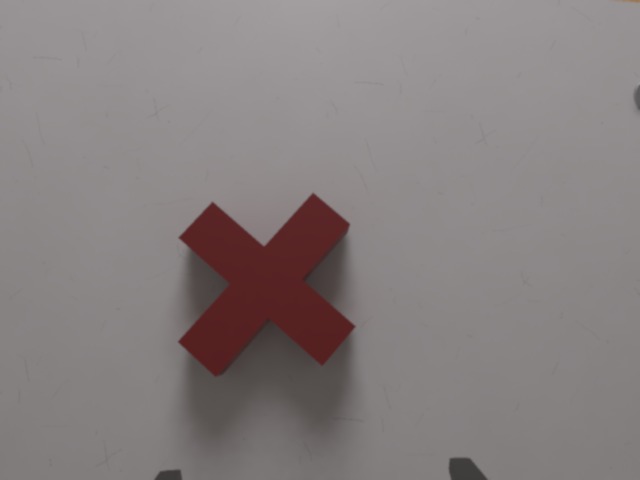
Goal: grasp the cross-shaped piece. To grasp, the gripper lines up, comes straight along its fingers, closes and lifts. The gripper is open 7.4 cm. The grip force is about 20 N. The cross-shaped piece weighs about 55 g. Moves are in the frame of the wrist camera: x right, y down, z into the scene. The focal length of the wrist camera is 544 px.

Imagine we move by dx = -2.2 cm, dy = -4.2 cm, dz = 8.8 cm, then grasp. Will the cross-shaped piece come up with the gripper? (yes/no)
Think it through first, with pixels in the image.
Open fingertips: (183, 292) and (352, 286)
Their height above the table: 1.3 cm
Way in: clear.
The fingers overlap it by 0.9 cm from their tips.
They meet a corner or a slope.
That's too steep for friction to hold.
Answer: no
